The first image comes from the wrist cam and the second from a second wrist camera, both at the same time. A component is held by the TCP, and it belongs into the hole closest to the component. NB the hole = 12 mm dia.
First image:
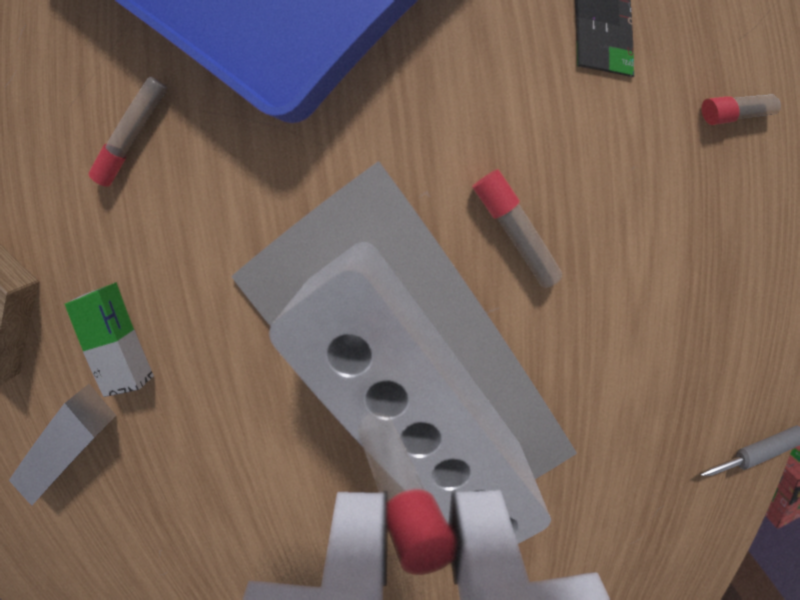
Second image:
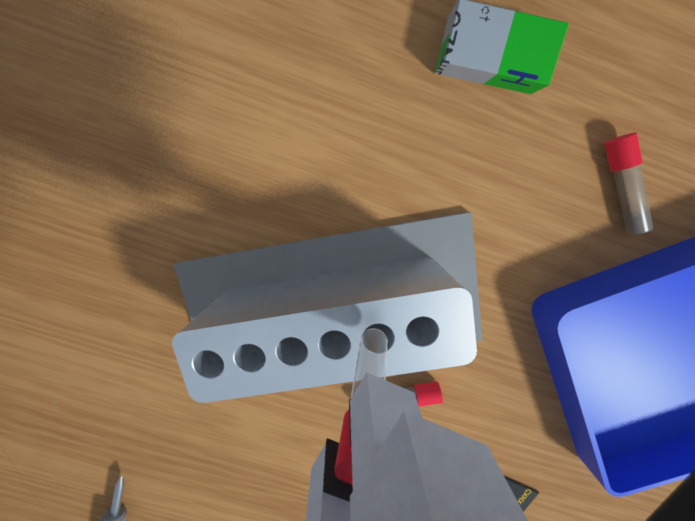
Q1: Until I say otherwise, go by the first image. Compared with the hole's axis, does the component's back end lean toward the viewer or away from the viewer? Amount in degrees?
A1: 0 degrees
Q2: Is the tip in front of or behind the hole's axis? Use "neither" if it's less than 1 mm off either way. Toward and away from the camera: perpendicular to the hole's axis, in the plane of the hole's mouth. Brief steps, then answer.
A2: The first image: tip at (375, 426), hole at (386, 400)
The second image: tip at (374, 338), hole at (378, 338)
Let g be the gap along the axis, d the offset away from the first image's camera, and s the offset to the right in the first image
s ≈ -2.7 mm
In the first image it looks 7.1 mm out along the axis: 0.49 g + 0.87 d + 0.02 s = 7.1
In the second image it looks -0.4 mm out along the axis: 0.47 g - 0.56 d + 0.68 s = -0.4
Solving: g = 7.7 mm, d = 3.9 mm
So: behind
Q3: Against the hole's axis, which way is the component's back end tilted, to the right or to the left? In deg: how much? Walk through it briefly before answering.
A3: Tip at (375, 426)
30 mm back along its center line: (406, 502)
If it were straight, that would be at (369, 503)
The difference has a component of 37.9 px to the right
At about 4.85 px/mm, that's 37.9 / 4.85 = 7.8 mm
Its back end leans asin(7.8 / 30) = 15° that way, so its tip points to the left
So: right, 15 degrees
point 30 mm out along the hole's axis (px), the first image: (383, 467)
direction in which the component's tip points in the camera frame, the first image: [-0.27, -0.30, 0.92]
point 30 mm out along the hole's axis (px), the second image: (386, 390)
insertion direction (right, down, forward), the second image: [0.02, -0.24, 0.97]
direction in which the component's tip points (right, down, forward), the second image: [0.15, -0.45, 0.88]
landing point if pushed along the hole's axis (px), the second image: (372, 328)
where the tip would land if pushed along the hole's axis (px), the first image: (376, 411)
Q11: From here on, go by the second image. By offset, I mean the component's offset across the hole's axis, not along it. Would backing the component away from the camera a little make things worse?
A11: No
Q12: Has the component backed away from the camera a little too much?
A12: No
